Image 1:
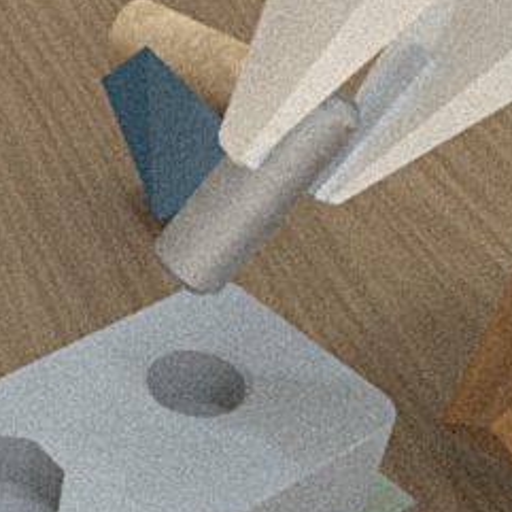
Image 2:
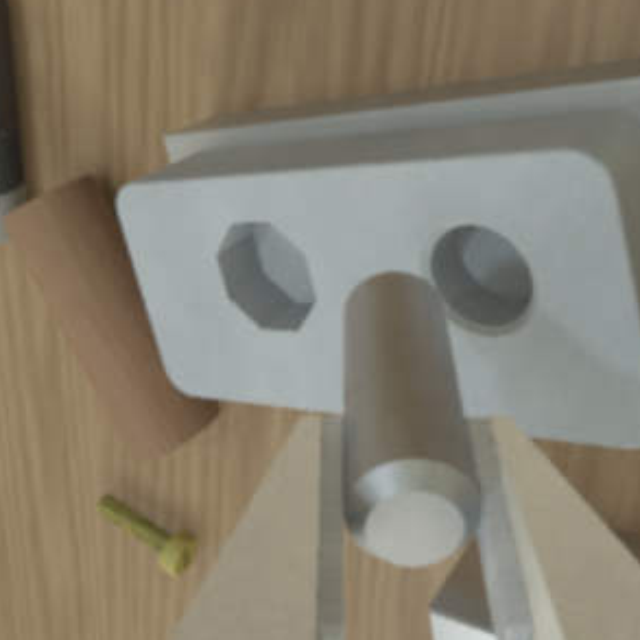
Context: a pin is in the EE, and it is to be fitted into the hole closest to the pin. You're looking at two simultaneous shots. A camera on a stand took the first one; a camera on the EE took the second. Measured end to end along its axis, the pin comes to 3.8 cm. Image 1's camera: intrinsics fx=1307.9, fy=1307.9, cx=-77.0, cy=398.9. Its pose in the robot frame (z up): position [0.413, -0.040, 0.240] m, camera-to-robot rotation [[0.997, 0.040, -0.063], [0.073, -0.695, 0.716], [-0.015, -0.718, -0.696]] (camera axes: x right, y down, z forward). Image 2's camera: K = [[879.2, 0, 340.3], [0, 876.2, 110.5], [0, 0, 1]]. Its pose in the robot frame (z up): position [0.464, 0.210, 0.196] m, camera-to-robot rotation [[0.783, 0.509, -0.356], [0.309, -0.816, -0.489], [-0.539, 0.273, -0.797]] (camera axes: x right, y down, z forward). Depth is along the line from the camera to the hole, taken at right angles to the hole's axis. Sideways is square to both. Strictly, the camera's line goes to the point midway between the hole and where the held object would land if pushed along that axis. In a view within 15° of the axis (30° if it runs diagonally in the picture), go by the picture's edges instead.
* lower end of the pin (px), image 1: (180, 275)
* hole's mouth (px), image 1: (196, 377)
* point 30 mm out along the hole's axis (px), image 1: (221, 239)
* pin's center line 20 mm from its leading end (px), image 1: (259, 181)
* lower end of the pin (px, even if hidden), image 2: (393, 306)
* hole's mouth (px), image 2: (477, 279)
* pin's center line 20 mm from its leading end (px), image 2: (402, 405)
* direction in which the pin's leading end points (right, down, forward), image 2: [0.00, -0.36, 0.93]
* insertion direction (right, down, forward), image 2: [0.54, -0.27, 0.80]
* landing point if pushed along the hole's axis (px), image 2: (457, 247)
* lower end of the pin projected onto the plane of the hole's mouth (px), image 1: (166, 365)

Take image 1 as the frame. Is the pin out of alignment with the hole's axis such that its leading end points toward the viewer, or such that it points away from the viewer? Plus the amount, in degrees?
toward, 16°

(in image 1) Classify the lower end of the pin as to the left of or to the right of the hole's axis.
left

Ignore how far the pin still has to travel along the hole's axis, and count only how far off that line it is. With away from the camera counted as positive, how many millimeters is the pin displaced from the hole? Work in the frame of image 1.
2.0 mm

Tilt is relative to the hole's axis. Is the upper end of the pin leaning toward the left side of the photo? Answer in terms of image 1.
No

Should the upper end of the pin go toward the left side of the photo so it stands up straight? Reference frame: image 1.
Yes
